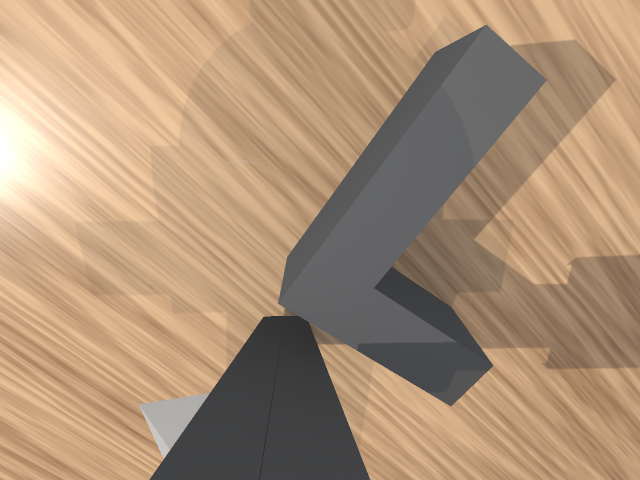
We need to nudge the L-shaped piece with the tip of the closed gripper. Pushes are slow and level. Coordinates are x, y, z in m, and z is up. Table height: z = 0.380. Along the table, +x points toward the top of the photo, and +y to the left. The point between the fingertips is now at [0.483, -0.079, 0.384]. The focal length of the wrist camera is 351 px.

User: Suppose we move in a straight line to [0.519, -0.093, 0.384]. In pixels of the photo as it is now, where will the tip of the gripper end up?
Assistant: [328, 230]

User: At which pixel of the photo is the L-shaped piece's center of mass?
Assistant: [391, 240]

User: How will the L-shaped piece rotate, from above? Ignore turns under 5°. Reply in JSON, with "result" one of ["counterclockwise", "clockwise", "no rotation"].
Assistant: {"result": "clockwise"}

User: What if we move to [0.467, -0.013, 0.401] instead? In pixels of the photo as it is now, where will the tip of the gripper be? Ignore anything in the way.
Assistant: [68, 412]

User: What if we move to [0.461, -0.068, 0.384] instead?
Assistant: [258, 386]

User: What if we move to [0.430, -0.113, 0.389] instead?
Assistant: [381, 460]
